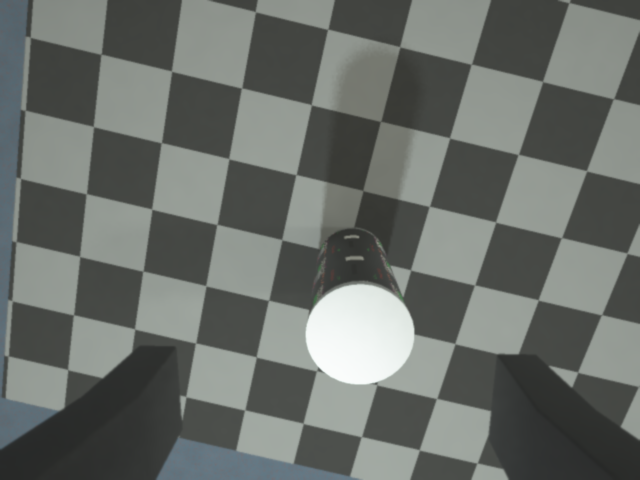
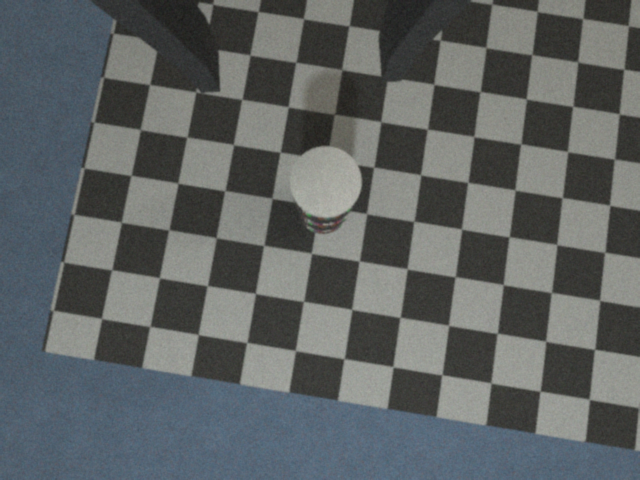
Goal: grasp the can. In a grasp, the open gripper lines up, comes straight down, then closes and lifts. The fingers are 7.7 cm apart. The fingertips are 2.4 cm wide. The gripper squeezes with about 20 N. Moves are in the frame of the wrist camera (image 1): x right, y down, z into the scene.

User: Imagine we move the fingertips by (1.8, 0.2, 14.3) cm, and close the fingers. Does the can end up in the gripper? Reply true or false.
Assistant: true
